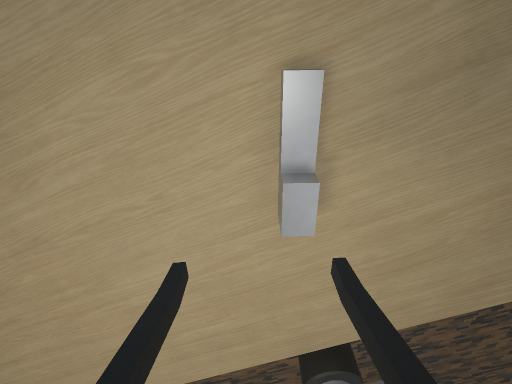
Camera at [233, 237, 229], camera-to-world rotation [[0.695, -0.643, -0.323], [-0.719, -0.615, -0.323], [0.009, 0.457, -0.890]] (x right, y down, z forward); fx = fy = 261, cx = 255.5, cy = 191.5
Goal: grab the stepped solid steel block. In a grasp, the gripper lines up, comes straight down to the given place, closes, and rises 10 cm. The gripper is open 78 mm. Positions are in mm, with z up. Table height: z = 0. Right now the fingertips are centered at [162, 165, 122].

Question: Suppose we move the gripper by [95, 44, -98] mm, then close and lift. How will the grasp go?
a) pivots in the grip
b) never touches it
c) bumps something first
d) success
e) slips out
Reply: b
